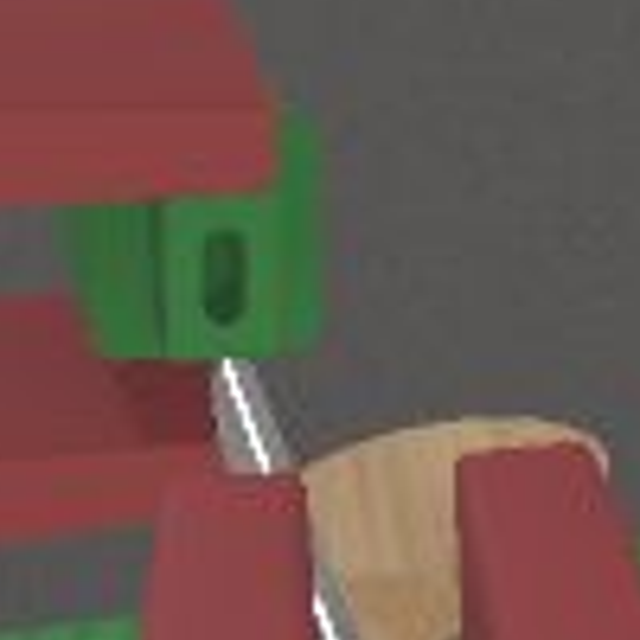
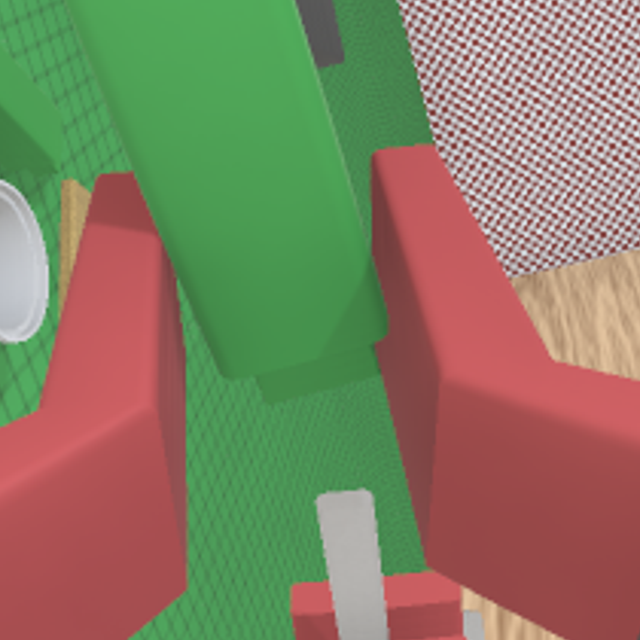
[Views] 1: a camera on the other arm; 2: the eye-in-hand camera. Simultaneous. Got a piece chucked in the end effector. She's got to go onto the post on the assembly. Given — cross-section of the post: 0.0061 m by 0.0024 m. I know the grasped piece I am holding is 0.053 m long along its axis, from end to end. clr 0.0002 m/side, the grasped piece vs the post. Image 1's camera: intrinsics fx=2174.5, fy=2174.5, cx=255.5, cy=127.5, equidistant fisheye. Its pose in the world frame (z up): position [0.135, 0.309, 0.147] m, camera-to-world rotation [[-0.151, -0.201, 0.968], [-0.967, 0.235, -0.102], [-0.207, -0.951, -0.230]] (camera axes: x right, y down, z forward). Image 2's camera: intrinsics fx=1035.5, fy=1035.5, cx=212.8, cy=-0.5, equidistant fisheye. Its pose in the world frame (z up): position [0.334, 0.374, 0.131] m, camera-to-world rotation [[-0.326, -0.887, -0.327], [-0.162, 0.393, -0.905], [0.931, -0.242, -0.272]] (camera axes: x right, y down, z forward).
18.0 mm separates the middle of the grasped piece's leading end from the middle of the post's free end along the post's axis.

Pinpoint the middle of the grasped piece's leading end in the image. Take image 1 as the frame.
[224, 277]

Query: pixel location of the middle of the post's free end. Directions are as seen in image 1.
[236, 405]

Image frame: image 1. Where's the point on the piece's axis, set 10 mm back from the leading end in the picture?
[201, 235]

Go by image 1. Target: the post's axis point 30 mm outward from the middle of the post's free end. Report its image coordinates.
[160, 201]

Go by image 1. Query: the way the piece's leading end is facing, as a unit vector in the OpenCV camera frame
[0.18, 0.22, -0.96]

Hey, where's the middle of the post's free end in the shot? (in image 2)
[344, 499]

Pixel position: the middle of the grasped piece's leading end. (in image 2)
[319, 366]

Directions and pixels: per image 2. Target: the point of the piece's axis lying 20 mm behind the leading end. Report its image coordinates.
[261, 205]

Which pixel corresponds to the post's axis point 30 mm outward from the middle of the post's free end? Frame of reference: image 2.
[312, 286]

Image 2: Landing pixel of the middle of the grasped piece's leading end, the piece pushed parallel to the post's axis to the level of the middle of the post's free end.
[337, 483]

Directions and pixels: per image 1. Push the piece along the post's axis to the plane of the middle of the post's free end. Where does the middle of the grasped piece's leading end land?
[278, 408]

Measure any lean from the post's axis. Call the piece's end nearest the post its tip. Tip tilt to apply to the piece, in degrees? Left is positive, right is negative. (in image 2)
+8°

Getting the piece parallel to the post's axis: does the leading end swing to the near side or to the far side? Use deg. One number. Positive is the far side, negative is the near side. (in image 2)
0

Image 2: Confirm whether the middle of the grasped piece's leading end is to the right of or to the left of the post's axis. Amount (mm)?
left, 0.4 mm

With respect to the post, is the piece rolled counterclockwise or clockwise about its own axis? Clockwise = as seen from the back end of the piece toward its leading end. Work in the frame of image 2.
counterclockwise

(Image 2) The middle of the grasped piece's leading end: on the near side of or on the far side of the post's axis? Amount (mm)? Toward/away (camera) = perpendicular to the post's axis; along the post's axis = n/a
far side, 2.4 mm

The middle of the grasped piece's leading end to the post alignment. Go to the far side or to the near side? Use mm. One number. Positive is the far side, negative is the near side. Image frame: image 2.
-2.4
